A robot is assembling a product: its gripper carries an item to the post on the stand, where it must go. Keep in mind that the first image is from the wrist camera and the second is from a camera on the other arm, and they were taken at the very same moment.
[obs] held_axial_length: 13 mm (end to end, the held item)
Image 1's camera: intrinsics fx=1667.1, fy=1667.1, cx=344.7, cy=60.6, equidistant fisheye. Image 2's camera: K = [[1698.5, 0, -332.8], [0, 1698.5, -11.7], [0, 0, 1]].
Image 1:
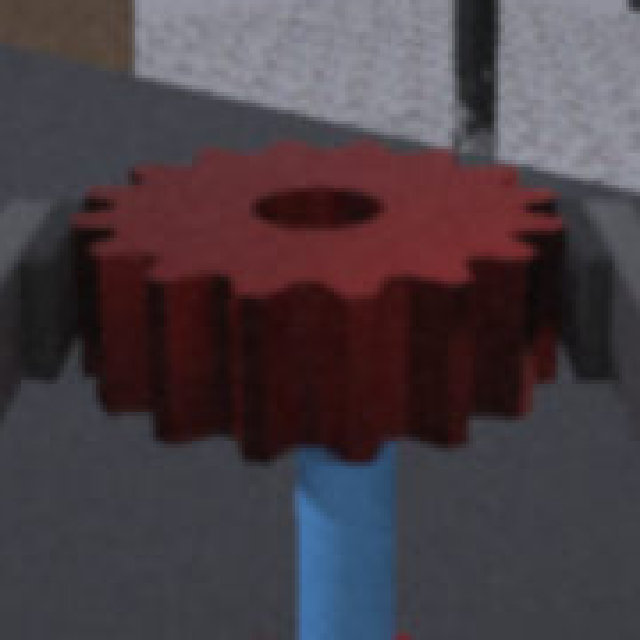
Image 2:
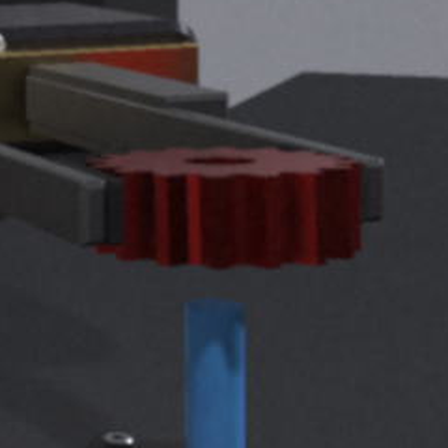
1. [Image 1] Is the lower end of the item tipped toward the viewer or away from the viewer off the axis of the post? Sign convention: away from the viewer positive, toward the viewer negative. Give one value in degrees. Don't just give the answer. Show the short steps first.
Lower end at (319, 358)
10 mm back along its center line: (318, 242)
If it were straight, that would be at (318, 240)
The difference has a component of 2.0 px toward the viewer
At about 3.53 px/mm, that's 2.0 / 3.53 = 0.6 mm
Its rear end leans asin(0.6 / 10) = 3° that way, so its lower end points away from the viewer
Answer: 3
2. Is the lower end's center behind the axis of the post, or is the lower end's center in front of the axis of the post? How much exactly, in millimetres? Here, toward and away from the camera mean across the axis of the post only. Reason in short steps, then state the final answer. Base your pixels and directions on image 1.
Image 1: lower end at (319, 358), post at (346, 444)
Image 2: lower end at (222, 247), post at (215, 305)
Let g be the gap along the axis, d the offset away from image 1's camera, and s the offset to the right in image 1
s ≈ -2.2 mm
In image 1 it looks 7.0 mm out along the axis: 0.92 g + 0.4 d = 7.0
In image 2 it looks 8.6 mm out along the axis: 0.97 g - 0.2 d - 0.13 s = 8.6
Solving: g = 8.3 mm, d = -1.5 mm
Answer: in front, 1.5 mm
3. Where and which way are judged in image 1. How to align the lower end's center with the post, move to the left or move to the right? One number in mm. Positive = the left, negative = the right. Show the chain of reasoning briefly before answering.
Lower end at (319, 358), post at (346, 444)
Gap along the axis ≈ 8.3 mm
Pushed straight on, it lands at (320, 451)
Its miss has a component of 26.5 px to the left
Scale that way ≈ 12.04 px/mm
Offset = 26.5 / 12.04 = 2.2 mm
Answer: -2.2
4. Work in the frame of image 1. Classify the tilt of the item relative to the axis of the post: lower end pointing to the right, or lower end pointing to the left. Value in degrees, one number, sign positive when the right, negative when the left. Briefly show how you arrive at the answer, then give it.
Lower end at (319, 358)
10 mm back along its center line: (318, 242)
If it were straight, that would be at (318, 240)
The difference has a component of 0.5 px to the left
At about 12.61 px/mm, that's 0.5 / 12.61 = 0.0 mm
Its rear end leans asin(0.0 / 10) = 0° that way
Answer: 0
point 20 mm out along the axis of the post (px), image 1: (346, 214)
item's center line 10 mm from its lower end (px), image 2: (220, 180)
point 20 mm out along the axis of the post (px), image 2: (214, 172)
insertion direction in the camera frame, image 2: [0.02, 1.00, 0.06]
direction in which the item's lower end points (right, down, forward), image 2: [0.03, 1.00, 0.01]
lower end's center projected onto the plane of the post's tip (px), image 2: (222, 302)
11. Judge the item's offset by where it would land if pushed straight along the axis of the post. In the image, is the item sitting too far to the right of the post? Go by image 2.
Yes
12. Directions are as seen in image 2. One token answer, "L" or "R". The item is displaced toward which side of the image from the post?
R
